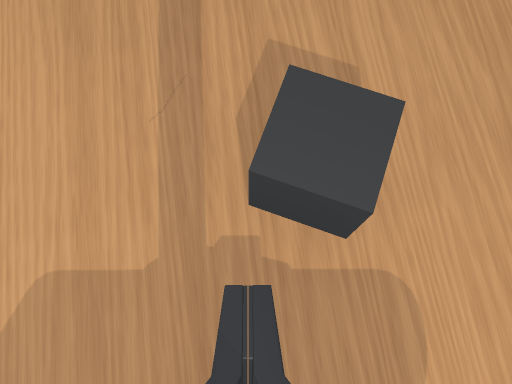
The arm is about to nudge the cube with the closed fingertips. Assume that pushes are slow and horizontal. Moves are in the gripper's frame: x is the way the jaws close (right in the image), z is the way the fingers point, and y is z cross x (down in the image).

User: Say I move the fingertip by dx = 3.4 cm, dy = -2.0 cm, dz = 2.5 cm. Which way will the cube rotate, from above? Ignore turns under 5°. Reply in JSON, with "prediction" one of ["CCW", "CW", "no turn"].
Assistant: {"prediction": "CCW"}
